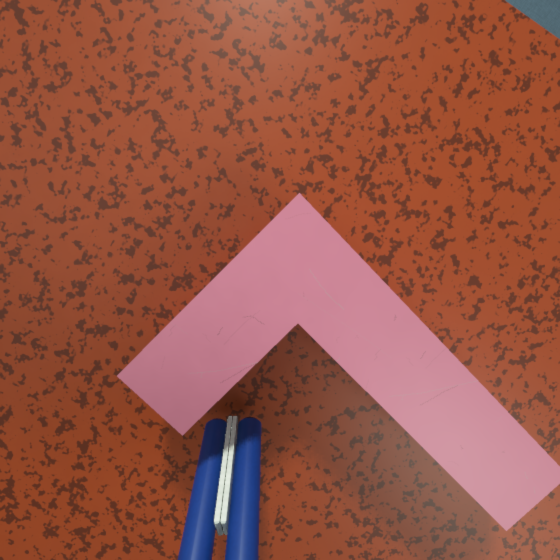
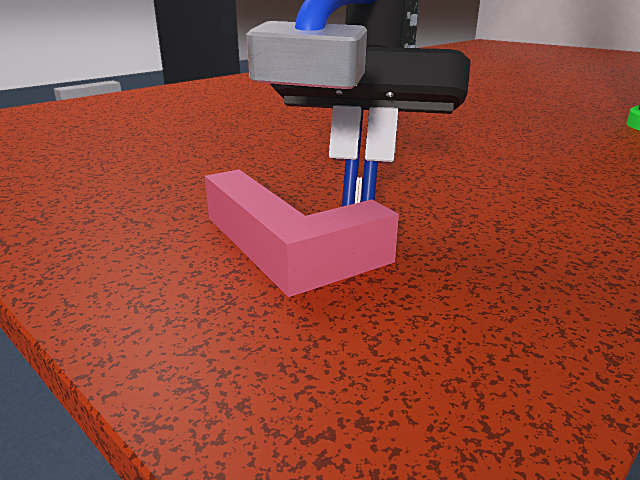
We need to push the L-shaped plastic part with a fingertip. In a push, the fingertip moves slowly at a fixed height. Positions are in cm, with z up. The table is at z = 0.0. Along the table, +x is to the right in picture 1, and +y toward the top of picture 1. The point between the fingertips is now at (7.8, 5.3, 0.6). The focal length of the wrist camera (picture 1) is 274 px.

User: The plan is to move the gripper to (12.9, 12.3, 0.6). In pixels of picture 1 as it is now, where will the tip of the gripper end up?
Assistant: (357, 257)

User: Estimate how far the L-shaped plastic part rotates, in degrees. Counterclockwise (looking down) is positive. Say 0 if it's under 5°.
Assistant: -25
